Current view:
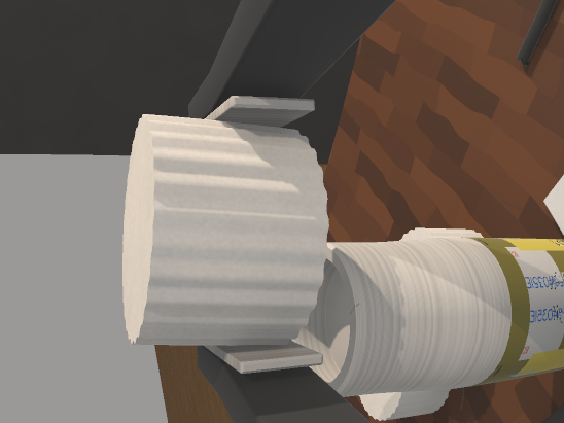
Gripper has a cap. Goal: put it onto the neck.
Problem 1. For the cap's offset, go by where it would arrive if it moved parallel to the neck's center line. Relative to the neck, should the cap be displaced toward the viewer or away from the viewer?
Away from the viewer
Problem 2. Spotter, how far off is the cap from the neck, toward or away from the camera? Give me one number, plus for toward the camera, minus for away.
+20 mm
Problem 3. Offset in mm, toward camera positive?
20 mm
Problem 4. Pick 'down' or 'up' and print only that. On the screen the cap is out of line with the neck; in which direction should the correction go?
down
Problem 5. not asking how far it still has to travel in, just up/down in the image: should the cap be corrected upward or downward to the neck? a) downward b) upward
a
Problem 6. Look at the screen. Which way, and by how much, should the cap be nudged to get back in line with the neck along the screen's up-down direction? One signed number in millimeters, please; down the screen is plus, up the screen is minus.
+19 mm
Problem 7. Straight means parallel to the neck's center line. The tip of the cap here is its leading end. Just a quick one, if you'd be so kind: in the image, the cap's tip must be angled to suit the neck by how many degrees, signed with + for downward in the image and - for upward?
-2°
